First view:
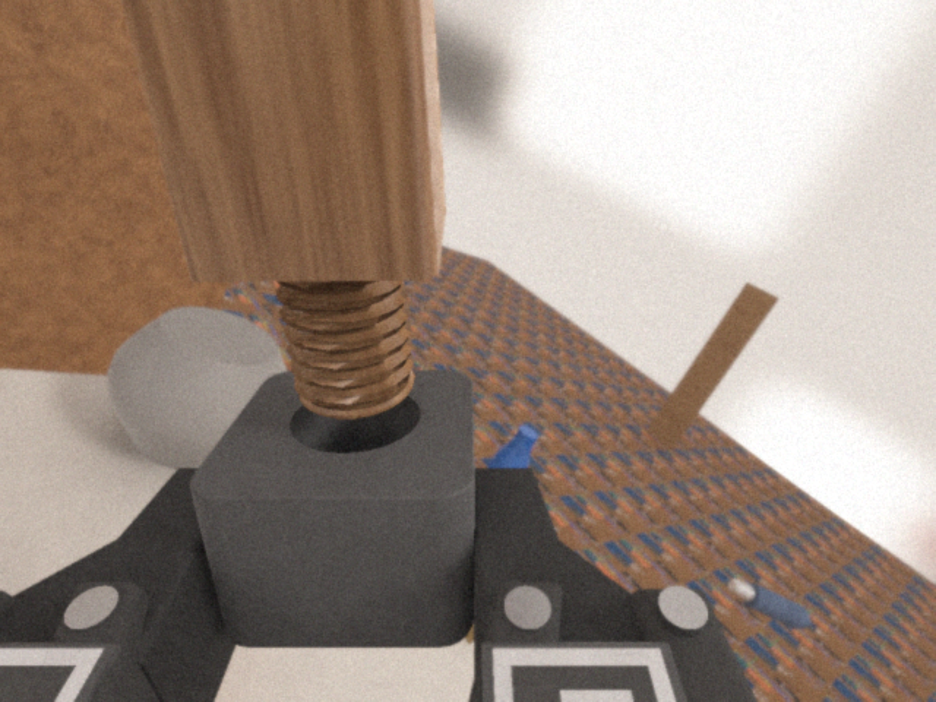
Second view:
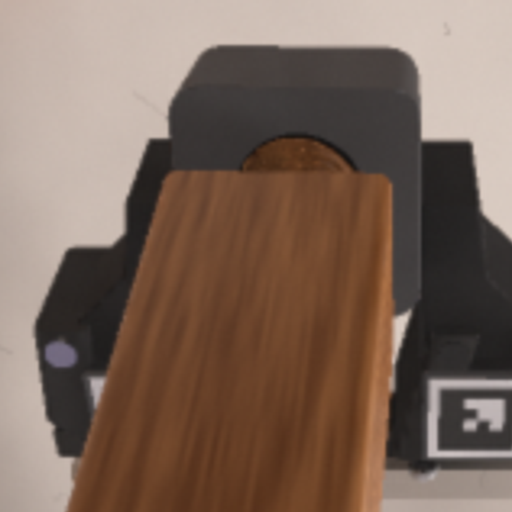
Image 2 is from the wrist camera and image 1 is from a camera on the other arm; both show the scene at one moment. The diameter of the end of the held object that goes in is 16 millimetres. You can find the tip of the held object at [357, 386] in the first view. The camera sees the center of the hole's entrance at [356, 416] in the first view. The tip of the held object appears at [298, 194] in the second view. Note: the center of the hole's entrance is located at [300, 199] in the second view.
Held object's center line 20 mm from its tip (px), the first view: [337, 244]
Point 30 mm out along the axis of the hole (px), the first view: [334, 186]
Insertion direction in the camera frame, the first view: [0.00, 0.92, 0.40]
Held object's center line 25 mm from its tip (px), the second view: [281, 292]
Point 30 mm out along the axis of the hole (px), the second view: [281, 289]
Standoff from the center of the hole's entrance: 3.6 mm
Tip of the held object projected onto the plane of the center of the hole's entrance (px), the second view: [300, 185]
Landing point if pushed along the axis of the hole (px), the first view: [359, 409]
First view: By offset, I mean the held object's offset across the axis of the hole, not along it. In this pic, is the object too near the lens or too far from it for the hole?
Too far
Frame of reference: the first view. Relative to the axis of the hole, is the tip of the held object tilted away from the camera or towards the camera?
Away
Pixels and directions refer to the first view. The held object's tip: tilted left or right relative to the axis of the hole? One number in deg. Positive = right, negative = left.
2
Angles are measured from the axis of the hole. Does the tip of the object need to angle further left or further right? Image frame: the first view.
Further left
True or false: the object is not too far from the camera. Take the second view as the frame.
True
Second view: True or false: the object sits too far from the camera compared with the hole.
False
